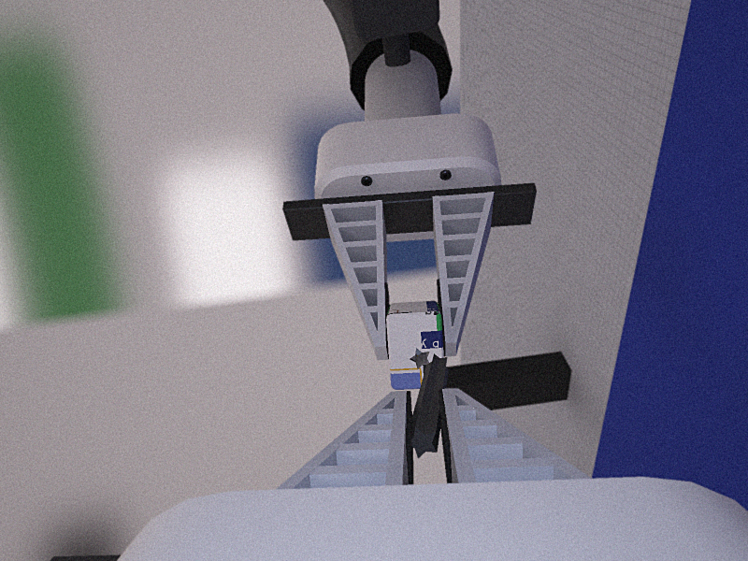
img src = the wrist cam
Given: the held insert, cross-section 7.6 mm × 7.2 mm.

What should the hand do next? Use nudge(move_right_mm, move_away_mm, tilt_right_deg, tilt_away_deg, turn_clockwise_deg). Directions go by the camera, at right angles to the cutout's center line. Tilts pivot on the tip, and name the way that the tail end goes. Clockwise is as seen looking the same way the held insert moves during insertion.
nudge(-5.9, 0.8, 6, 1, 1)
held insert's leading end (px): (438, 364)
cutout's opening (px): (420, 358)
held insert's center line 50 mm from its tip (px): (426, 419)
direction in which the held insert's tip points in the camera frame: [0.17, -0.13, 0.98]
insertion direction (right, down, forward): [0.07, -0.13, 0.99]
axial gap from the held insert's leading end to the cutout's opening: 12.1 mm
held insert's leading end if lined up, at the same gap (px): (421, 368)
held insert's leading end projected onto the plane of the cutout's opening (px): (436, 354)
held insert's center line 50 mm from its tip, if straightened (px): (447, 420)
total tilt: 6°
